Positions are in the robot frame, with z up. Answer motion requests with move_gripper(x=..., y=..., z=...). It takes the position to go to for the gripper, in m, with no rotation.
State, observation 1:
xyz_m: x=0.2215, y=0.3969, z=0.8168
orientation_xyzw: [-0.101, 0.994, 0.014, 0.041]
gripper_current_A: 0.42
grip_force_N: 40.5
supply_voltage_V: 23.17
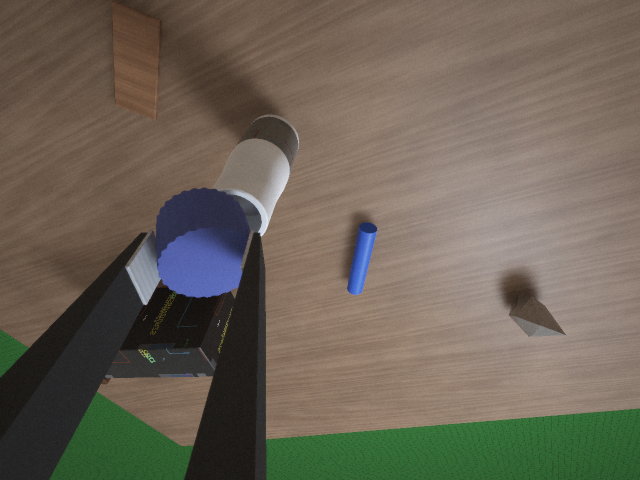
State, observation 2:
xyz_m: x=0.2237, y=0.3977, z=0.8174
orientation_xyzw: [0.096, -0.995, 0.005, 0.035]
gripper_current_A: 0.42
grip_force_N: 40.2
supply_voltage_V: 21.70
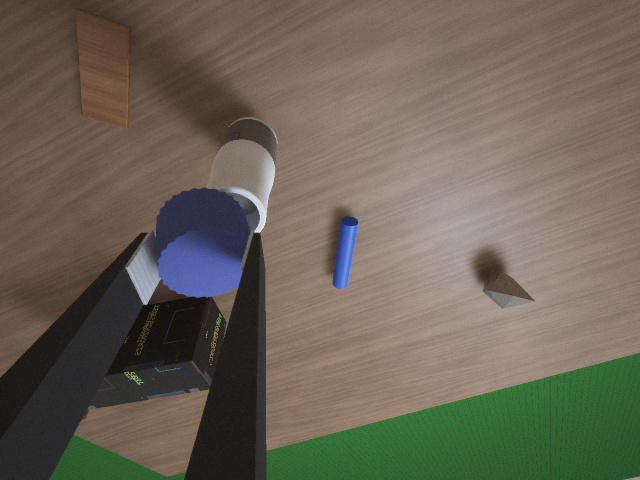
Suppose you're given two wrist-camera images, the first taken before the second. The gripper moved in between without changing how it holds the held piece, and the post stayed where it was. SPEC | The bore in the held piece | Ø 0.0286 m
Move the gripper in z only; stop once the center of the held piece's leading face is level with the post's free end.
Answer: move_gripper(x=0.2237, y=0.3977, z=0.8093)
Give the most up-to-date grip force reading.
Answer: 40.2 N
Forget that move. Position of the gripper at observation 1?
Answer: x=0.2215, y=0.3969, z=0.8168
